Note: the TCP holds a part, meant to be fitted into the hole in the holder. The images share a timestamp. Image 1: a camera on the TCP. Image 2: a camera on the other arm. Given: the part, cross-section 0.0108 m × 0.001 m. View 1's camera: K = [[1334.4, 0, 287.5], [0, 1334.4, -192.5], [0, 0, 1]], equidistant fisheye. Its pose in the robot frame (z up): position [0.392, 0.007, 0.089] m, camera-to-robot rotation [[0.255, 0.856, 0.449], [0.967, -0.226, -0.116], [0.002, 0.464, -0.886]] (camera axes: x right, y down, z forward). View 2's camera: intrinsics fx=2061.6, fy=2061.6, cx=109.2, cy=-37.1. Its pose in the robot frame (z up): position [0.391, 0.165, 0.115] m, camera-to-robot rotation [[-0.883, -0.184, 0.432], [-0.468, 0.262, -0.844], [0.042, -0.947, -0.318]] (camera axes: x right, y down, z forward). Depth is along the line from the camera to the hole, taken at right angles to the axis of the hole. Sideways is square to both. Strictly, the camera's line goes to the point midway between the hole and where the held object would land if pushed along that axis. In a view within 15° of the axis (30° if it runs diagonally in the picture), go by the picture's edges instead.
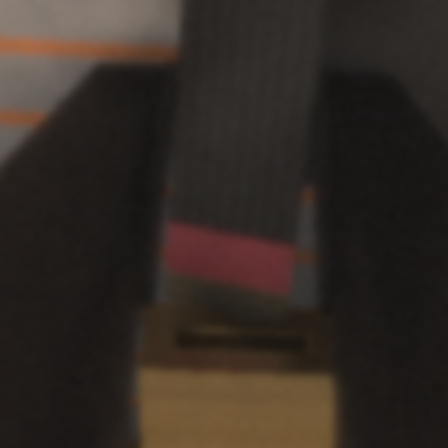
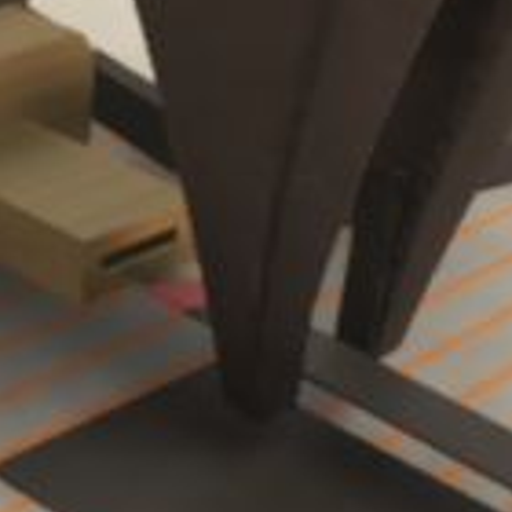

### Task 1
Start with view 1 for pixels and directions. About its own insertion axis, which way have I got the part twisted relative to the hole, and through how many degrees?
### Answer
Clockwise, through 10 degrees.
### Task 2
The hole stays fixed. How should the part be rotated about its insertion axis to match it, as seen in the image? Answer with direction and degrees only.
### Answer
counterclockwise 10 degrees
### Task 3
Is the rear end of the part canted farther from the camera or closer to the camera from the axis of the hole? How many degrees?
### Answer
0 degrees
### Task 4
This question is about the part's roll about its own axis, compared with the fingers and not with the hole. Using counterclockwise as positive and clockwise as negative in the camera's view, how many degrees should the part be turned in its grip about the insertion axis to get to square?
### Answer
+10°
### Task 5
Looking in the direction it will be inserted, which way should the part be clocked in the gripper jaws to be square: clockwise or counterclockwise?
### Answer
Counterclockwise
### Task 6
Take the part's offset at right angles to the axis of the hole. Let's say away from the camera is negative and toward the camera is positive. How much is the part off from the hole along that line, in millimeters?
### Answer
-2.6 mm
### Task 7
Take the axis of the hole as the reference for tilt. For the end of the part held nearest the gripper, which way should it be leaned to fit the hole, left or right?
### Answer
left
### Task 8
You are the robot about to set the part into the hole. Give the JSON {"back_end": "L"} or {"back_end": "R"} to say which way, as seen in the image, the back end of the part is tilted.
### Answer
{"back_end": "R"}
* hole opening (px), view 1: (241, 339)
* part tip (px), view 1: (225, 307)
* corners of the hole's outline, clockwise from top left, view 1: (176, 329), (307, 333), (308, 350), (175, 345)
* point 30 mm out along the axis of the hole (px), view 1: (252, 81)
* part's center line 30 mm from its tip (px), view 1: (249, 46)
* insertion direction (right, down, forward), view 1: [-0.05, 0.88, 0.46]
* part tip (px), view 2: (157, 271)
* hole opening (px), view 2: (140, 250)
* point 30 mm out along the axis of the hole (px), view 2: (351, 353)
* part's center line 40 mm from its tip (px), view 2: (439, 421)
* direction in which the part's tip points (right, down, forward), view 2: [-0.67, -0.26, 0.70]
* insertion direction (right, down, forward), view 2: [-0.70, -0.25, 0.67]
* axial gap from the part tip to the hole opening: 1.4 mm
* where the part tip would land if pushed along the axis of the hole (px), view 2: (149, 267)
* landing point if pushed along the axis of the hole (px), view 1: (224, 317)
